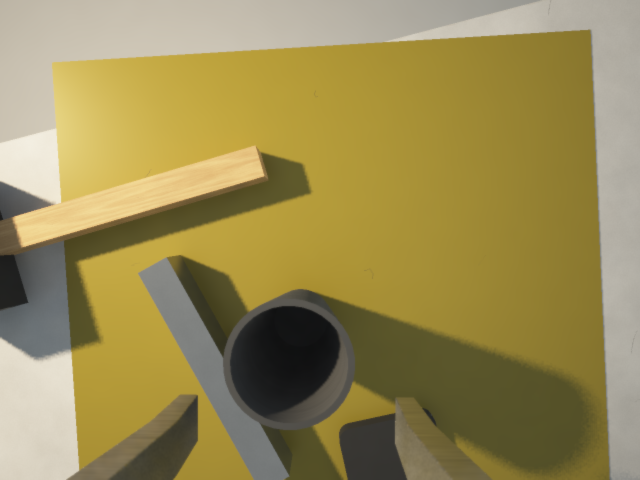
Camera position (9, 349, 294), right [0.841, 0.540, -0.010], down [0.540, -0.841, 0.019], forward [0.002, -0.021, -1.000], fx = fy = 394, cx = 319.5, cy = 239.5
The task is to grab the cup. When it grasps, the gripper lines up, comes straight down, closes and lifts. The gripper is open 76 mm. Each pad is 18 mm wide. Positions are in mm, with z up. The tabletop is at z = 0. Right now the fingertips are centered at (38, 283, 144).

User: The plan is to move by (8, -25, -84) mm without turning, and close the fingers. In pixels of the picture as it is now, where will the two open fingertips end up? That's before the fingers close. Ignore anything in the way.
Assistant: (232, 393) and (358, 395)

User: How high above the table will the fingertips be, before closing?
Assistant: 61 mm

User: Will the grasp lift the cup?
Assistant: No

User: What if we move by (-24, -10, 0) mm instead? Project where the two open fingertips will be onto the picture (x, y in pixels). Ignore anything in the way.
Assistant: (132, 405) and (329, 408)

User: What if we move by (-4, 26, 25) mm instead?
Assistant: (205, 382) and (443, 385)
